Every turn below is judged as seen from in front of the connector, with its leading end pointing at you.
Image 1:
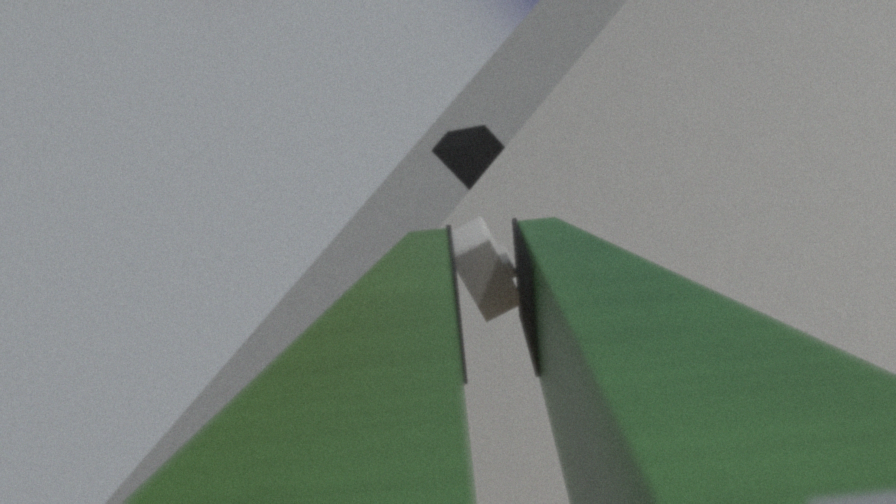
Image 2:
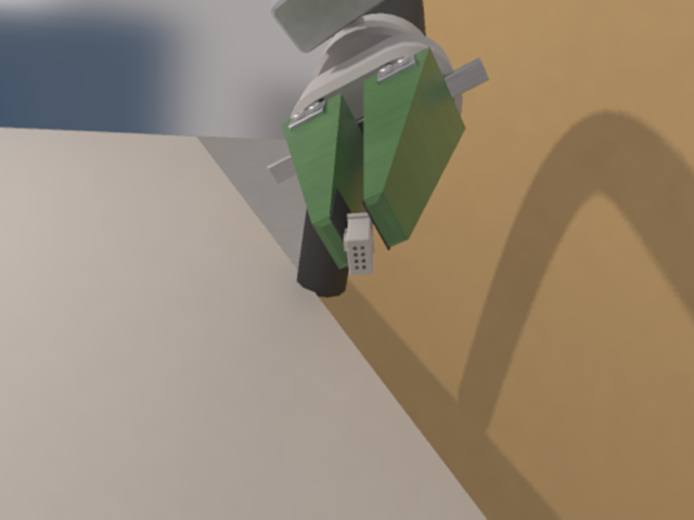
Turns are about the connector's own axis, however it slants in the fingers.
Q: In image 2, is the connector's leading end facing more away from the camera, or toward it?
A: Toward
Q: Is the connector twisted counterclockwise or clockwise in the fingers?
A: Clockwise
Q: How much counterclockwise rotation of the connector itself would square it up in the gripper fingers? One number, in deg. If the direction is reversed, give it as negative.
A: 23
